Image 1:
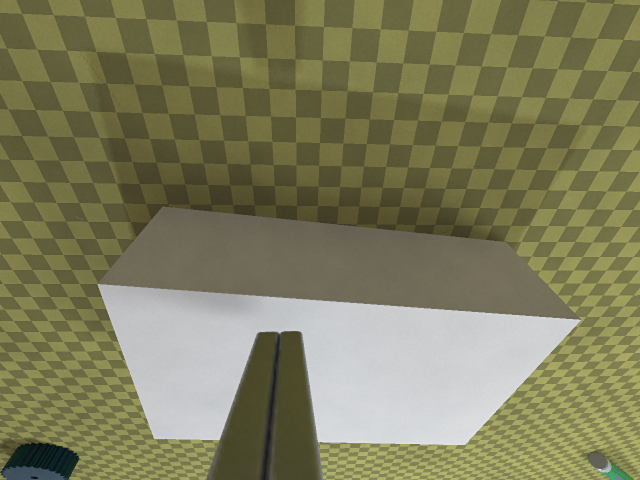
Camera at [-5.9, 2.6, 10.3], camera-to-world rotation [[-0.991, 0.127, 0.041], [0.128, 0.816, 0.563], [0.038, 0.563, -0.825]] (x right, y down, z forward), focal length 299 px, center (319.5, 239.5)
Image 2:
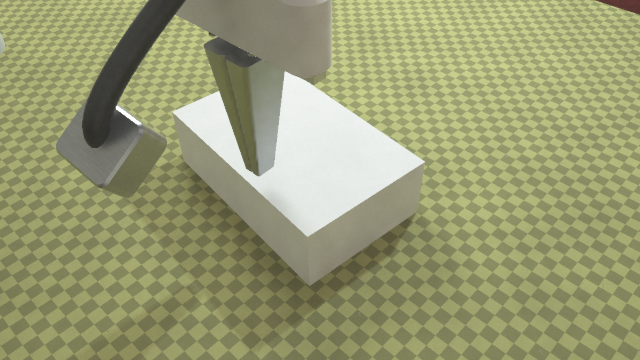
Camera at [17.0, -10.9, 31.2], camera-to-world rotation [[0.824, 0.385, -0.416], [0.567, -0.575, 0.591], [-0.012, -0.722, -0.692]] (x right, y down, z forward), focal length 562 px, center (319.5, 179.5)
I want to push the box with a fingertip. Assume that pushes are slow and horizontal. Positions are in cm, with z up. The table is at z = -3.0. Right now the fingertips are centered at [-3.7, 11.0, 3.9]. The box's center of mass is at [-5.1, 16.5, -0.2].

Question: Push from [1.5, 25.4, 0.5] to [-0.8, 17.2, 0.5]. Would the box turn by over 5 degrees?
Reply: Yes
